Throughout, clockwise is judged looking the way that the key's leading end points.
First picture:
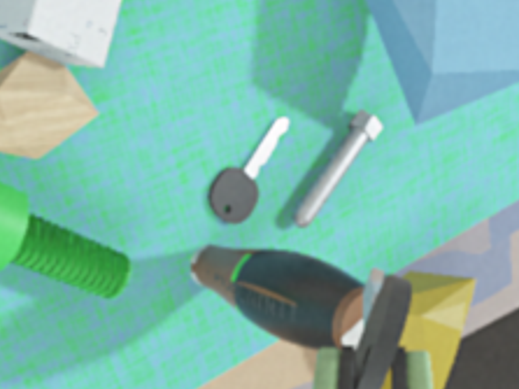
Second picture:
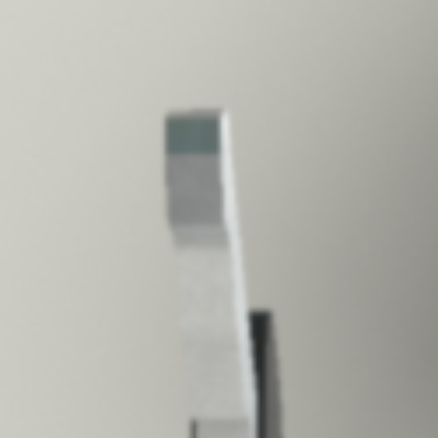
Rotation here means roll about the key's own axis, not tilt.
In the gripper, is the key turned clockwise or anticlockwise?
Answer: clockwise
